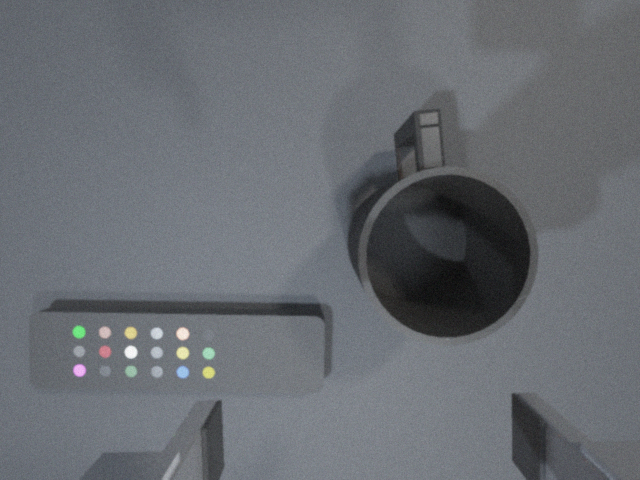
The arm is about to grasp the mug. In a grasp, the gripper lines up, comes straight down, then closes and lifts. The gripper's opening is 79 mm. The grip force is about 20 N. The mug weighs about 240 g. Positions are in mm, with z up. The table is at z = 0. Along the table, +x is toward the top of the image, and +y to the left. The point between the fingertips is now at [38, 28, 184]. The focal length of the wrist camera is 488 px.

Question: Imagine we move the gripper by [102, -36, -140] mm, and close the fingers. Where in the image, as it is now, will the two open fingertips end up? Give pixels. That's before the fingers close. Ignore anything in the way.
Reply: [339, 136] and [484, 132]

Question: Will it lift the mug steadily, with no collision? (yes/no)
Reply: yes

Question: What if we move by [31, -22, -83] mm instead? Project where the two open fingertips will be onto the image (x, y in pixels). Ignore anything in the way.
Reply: [311, 279] and [491, 274]

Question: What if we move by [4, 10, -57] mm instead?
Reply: [228, 358] and [430, 353]

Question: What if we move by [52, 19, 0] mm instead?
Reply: [149, 245] and [442, 237]

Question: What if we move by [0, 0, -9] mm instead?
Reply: [229, 420] and [499, 413]
